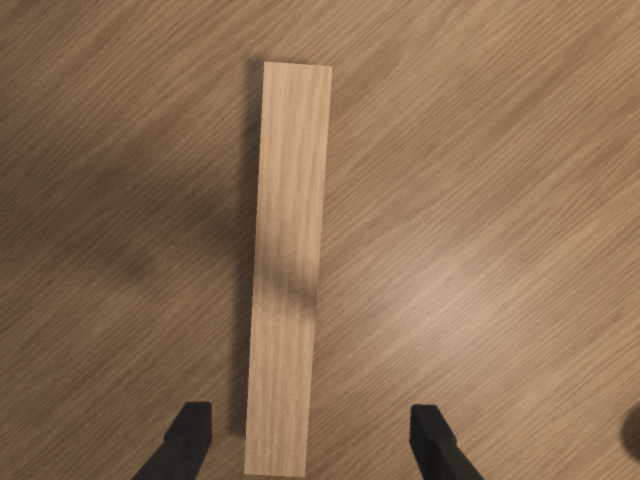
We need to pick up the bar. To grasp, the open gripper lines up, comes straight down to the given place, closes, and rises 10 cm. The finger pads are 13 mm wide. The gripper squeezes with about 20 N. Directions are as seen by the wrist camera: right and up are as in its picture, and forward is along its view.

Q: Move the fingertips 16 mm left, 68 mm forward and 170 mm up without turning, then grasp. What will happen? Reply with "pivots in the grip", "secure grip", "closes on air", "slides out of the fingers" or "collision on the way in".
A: closes on air
